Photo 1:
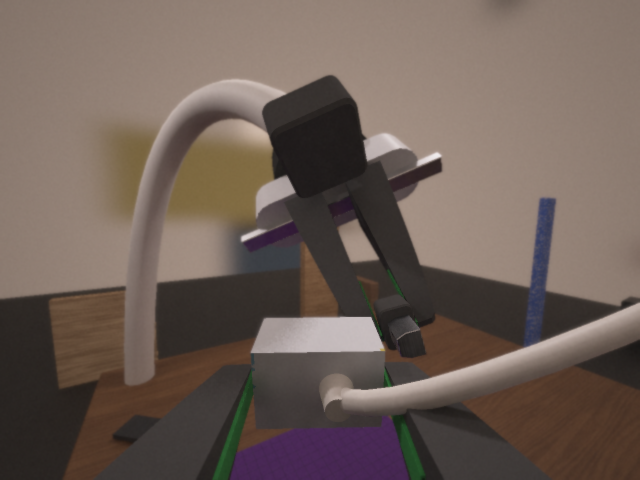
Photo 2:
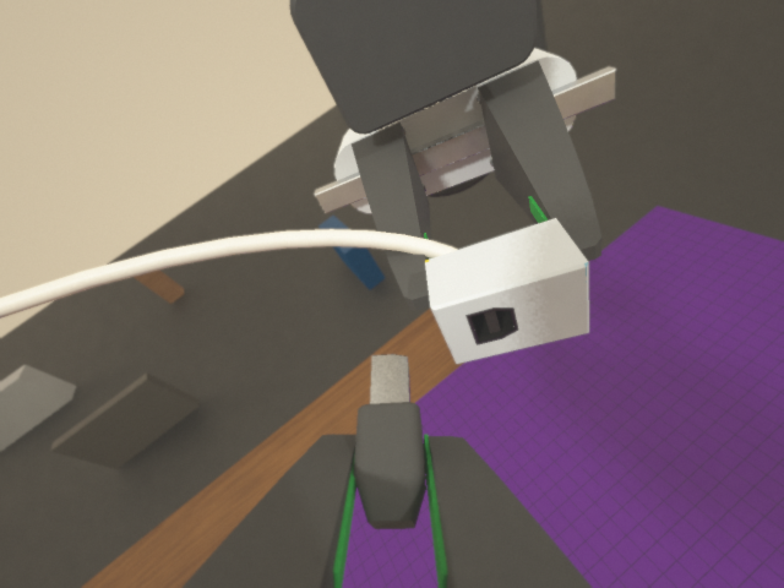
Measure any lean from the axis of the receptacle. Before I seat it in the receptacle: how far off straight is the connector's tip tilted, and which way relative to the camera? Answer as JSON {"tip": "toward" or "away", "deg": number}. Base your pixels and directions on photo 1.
{"tip": "toward", "deg": 6}
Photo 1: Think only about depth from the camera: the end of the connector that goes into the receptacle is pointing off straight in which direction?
Toward the camera
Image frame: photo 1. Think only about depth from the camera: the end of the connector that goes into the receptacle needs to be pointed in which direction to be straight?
Away from the camera
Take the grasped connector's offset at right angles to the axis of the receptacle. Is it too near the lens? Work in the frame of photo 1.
No
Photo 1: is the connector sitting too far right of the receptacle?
yes
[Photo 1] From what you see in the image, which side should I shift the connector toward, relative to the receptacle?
The left
